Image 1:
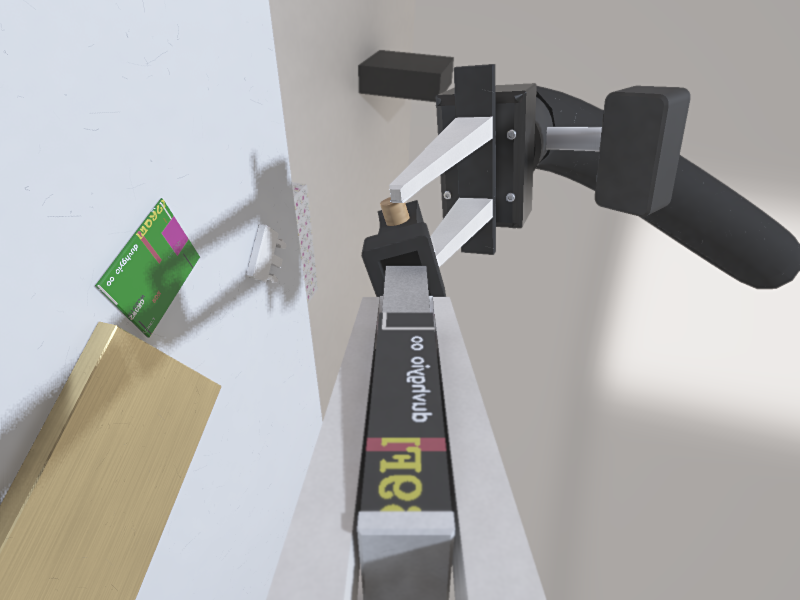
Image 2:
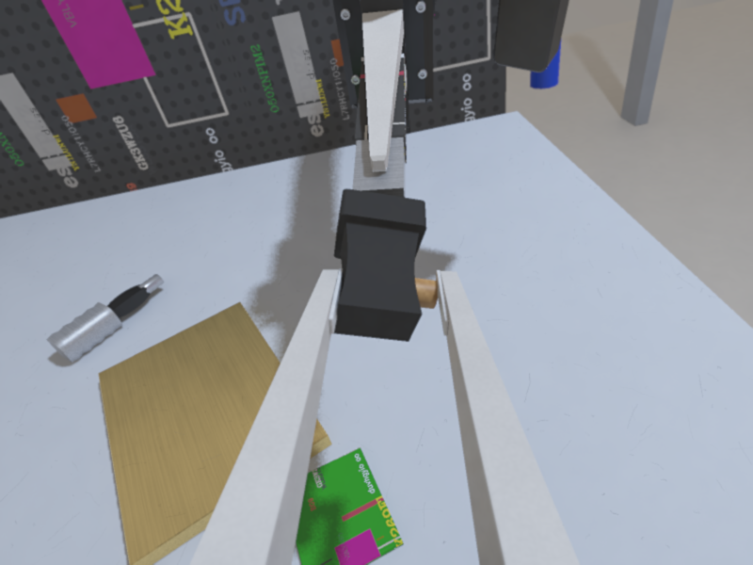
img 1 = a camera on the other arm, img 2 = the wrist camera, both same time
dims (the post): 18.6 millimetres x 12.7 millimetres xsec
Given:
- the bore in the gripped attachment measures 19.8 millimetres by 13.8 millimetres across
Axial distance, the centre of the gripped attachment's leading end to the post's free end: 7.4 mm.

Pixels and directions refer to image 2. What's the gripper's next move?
Turn the gripped attachment 16° counterclockwise, as seen from its back end. Then push it straight on.
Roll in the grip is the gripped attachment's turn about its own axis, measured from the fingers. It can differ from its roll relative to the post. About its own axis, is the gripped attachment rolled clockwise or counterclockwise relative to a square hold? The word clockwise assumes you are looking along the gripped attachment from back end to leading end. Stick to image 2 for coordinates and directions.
Clockwise
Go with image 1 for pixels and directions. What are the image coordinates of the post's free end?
[406, 291]
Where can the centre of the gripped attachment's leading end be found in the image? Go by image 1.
[405, 281]
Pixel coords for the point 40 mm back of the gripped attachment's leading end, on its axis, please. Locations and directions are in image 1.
[405, 236]
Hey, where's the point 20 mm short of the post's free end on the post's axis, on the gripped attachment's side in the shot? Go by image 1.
[406, 265]
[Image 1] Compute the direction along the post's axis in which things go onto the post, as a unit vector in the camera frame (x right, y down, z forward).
[0.00, 0.50, -0.87]
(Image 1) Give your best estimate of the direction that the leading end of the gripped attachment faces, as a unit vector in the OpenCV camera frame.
[0.00, 0.50, -0.87]
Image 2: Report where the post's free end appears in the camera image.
[379, 202]
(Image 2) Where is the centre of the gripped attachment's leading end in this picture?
[379, 217]
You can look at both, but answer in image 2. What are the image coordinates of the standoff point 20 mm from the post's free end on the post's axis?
[378, 243]
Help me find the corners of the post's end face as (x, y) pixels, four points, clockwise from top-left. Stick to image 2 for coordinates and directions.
[352, 191], [403, 187], [405, 213], [357, 216]
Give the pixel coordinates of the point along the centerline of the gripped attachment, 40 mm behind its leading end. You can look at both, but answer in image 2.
[376, 310]
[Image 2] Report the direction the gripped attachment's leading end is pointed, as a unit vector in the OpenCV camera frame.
[0.02, -0.81, 0.59]
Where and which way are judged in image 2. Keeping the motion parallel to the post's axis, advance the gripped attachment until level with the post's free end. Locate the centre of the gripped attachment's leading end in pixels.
[379, 202]
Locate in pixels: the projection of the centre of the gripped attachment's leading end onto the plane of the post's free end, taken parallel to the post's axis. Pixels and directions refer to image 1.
[405, 291]
